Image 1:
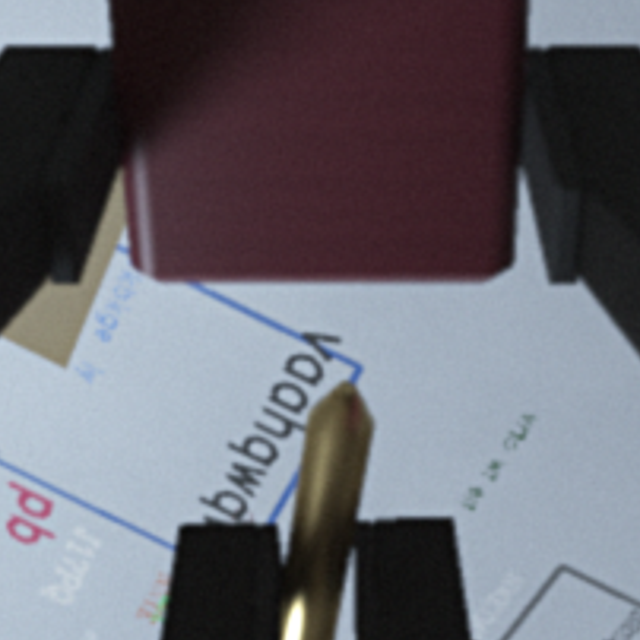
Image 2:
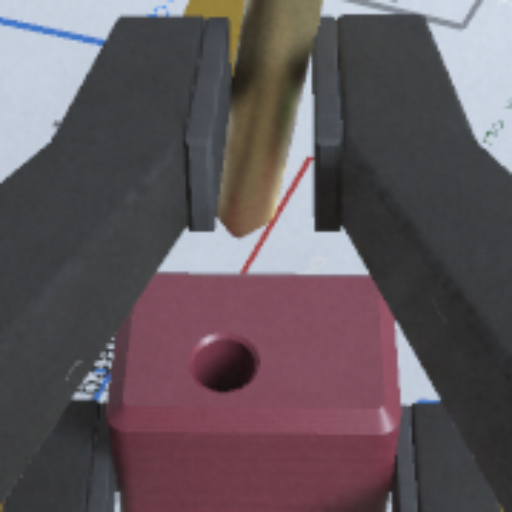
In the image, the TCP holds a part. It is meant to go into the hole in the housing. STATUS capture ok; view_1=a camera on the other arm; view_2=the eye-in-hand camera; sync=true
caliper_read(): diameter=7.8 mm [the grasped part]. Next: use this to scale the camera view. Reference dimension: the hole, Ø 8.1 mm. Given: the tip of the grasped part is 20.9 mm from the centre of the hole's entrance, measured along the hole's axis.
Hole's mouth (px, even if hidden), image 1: (363, 247)
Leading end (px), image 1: (347, 387)
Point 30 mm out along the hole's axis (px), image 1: (363, 479)
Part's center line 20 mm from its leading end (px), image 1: (324, 520)
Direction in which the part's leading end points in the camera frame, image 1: [0.14, -0.88, -0.46]
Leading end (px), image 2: (238, 231)
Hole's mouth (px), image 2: (224, 362)
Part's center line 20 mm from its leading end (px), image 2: (262, 110)
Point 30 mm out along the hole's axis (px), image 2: (219, 209)
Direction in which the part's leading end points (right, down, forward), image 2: [-0.16, 0.73, 0.66]
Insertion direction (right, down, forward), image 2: [-0.02, 0.72, 0.69]
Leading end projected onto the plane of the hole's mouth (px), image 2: (239, 332)
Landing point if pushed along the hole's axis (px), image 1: (346, 225)
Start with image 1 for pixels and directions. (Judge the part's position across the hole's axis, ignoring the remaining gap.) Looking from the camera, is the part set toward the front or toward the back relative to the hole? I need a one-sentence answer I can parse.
It is set toward the back.
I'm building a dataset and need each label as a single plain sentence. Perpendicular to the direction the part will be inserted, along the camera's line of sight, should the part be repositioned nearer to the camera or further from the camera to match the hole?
It should be repositioned nearer to the camera.
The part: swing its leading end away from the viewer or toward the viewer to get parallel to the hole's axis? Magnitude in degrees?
2 deg away
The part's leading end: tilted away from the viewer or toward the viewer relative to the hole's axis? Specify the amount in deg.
2 deg toward
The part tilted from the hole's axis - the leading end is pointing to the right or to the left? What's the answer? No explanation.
Right
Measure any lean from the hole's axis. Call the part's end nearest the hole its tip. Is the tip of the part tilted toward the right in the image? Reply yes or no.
yes
